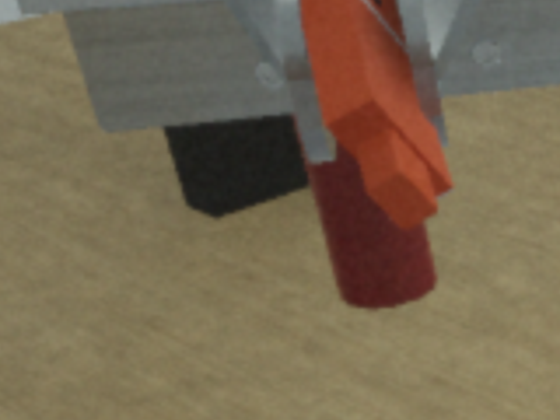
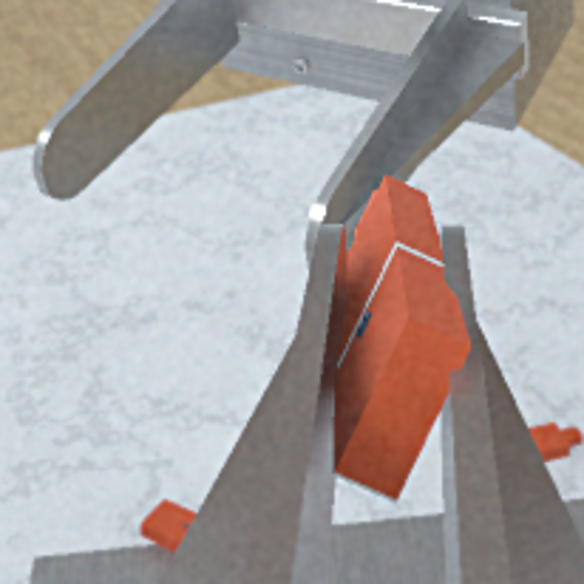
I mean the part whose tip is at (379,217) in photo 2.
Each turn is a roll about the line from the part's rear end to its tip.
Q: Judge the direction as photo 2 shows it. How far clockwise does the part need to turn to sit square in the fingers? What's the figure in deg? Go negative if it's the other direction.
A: -25
